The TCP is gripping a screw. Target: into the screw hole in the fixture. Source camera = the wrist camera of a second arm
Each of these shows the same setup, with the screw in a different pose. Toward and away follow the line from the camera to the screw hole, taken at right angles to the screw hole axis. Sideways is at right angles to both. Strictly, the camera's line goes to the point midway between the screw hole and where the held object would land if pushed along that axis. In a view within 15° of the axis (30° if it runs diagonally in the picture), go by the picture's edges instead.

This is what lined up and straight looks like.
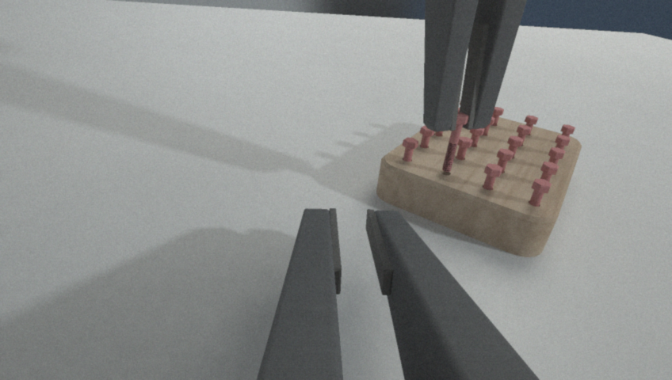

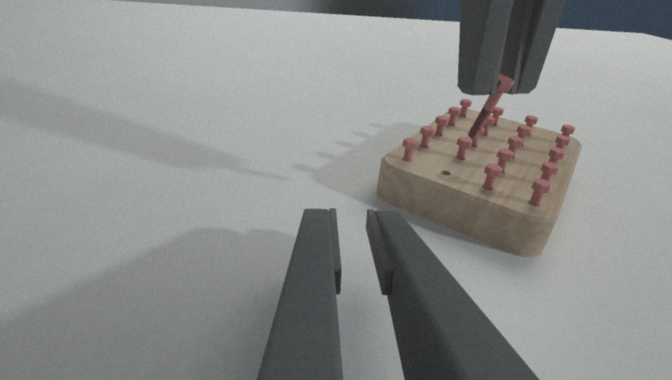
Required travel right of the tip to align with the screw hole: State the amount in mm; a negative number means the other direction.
-5
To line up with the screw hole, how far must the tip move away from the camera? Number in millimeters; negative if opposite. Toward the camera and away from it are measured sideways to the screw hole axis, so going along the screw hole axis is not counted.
8
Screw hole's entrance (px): [445, 172]

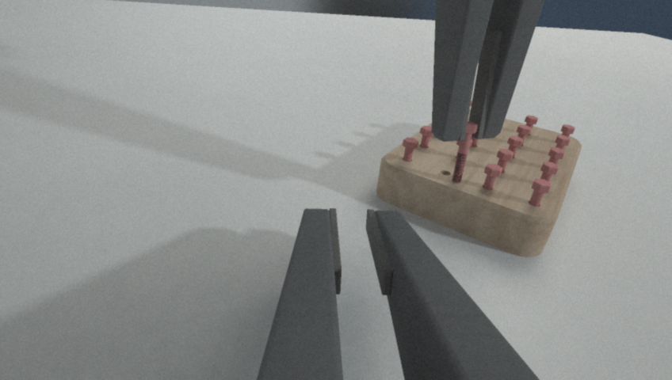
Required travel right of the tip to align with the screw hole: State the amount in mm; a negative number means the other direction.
-4
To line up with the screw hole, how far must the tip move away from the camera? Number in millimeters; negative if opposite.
5
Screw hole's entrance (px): [445, 172]

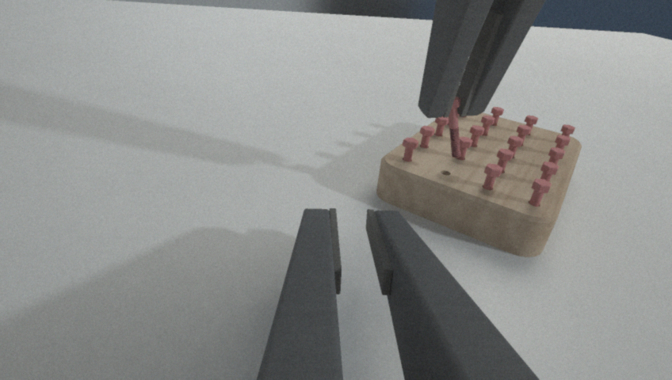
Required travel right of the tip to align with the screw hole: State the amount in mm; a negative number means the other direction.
-2
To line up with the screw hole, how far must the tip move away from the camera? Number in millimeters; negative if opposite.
-1
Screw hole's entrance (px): [445, 172]

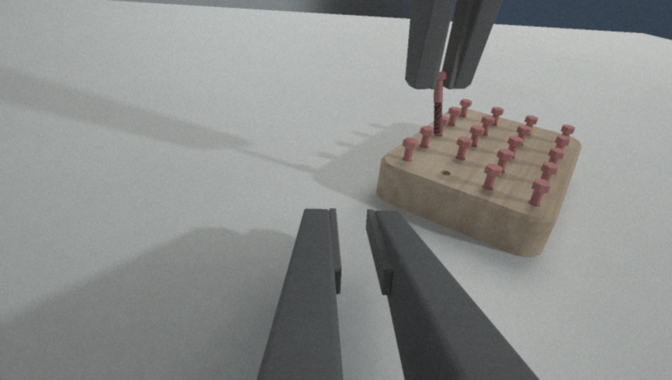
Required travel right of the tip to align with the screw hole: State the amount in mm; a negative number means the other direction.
6
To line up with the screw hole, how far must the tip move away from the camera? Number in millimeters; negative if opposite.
-3
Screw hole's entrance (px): [445, 172]

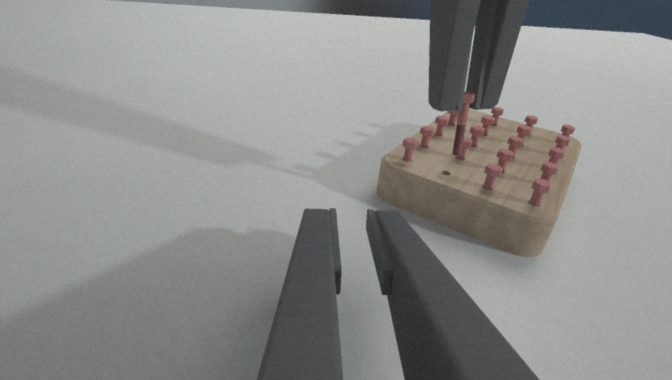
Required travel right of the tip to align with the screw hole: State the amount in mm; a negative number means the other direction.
-2
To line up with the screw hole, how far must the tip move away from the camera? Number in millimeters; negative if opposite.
2
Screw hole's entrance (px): [445, 172]

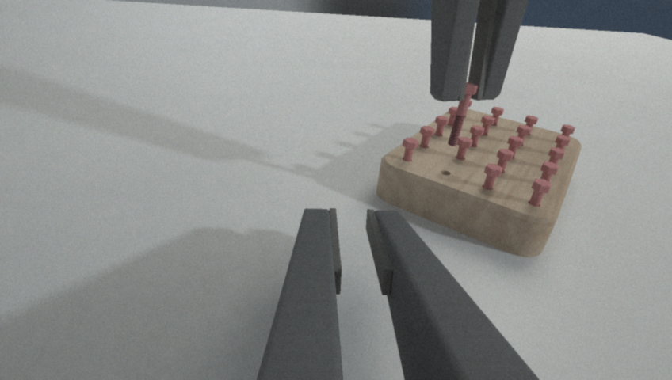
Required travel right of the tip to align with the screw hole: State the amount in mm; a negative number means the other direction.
0
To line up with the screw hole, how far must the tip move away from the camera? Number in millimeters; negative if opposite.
1
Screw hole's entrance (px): [445, 172]

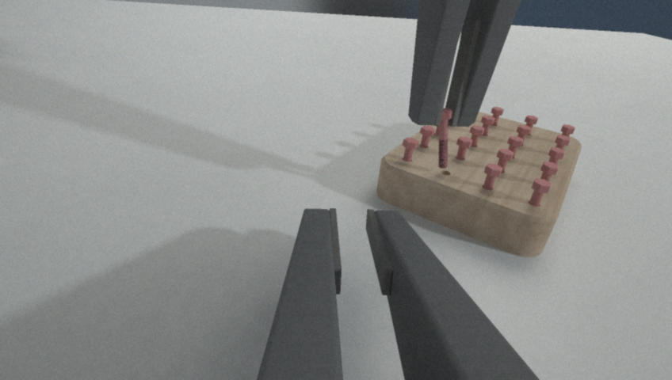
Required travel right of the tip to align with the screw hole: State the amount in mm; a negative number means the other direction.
1
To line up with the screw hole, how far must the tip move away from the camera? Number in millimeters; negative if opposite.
1
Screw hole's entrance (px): [445, 172]
